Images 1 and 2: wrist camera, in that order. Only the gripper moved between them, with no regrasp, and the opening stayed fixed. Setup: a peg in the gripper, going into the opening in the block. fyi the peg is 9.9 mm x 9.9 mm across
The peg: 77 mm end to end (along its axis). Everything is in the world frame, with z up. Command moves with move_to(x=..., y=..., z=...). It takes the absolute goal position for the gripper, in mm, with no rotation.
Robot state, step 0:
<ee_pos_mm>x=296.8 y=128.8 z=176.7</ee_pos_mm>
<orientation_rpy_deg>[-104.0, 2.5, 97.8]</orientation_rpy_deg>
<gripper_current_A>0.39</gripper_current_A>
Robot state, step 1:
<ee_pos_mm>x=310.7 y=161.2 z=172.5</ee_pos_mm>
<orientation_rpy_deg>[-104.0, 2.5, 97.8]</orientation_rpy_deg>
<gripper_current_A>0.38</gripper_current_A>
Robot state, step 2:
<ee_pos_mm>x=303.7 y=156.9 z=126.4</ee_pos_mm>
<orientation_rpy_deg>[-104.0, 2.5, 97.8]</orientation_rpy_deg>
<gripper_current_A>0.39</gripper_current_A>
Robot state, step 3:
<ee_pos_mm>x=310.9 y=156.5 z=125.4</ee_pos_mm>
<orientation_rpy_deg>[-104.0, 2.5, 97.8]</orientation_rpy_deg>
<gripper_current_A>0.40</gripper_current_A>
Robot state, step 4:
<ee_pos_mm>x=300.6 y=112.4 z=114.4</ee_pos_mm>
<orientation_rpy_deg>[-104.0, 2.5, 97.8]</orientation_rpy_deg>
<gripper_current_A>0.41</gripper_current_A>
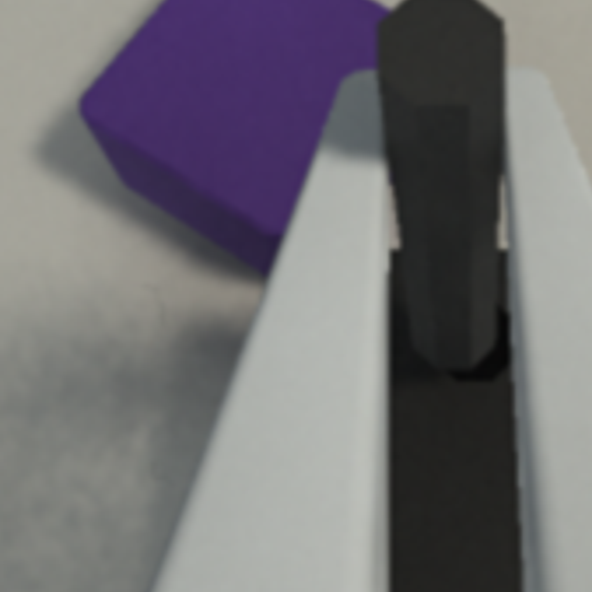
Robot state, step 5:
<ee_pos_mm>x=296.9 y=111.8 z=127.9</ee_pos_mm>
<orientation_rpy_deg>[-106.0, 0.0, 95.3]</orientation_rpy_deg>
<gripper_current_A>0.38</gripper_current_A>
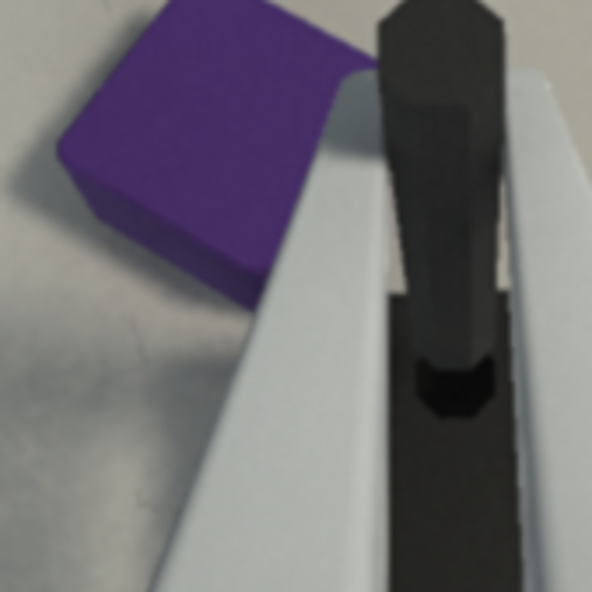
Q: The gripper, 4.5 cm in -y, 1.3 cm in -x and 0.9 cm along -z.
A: move_to(x=283.9, y=66.8, z=118.9)
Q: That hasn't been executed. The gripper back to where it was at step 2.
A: move_to(x=303.7, y=156.9, z=126.4)
